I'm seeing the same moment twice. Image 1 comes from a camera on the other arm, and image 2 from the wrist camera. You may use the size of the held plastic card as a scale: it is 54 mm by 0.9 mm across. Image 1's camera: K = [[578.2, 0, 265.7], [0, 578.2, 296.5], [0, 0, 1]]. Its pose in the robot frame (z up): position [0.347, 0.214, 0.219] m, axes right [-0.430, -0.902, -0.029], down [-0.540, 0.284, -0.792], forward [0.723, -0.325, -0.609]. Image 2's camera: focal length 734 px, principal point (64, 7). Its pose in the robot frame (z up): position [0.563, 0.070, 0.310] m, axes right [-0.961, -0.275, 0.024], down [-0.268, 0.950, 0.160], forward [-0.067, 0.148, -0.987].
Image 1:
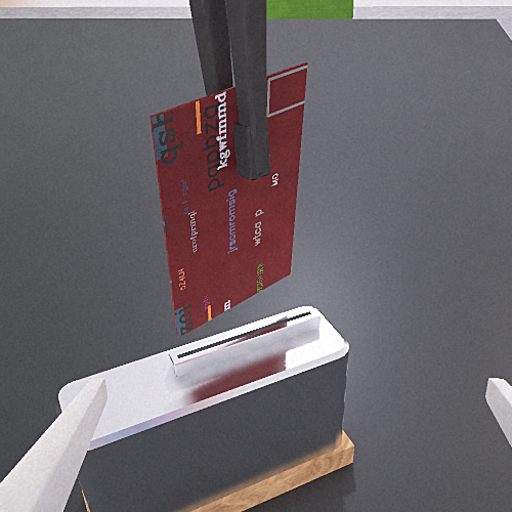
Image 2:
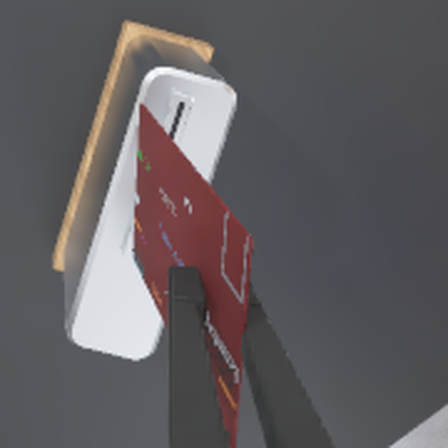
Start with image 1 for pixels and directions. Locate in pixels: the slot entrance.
(247, 333)
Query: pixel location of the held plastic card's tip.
(236, 304)
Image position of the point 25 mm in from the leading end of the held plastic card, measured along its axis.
(236, 254)
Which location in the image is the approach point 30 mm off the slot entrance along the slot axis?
(242, 268)
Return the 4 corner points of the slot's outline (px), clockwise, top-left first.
(177, 354), (308, 311), (311, 314), (179, 358)
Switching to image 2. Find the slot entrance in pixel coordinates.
(158, 178)
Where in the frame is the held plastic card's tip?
(137, 181)
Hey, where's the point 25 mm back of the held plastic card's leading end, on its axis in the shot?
(159, 218)
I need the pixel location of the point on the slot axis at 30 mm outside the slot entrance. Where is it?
(173, 217)
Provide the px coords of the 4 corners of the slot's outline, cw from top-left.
(179, 102), (185, 104), (137, 251), (132, 249)
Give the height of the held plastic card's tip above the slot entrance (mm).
8.4
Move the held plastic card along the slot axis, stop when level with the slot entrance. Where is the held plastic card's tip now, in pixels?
(134, 171)
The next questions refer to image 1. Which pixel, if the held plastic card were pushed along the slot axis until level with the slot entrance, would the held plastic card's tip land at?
(238, 321)
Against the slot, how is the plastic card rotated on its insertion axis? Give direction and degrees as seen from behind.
Anticlockwise 15°
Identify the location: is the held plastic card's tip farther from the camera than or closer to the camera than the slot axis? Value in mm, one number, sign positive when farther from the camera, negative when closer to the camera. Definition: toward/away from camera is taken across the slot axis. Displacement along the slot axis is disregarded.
7.9
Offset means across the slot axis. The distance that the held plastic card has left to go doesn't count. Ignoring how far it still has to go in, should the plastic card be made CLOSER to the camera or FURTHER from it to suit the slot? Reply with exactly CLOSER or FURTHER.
CLOSER
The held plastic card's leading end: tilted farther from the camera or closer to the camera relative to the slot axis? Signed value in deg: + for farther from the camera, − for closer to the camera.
8
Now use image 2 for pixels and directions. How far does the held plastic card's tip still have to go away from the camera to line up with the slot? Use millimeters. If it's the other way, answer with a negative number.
4.9
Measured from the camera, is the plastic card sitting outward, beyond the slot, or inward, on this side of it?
Inward
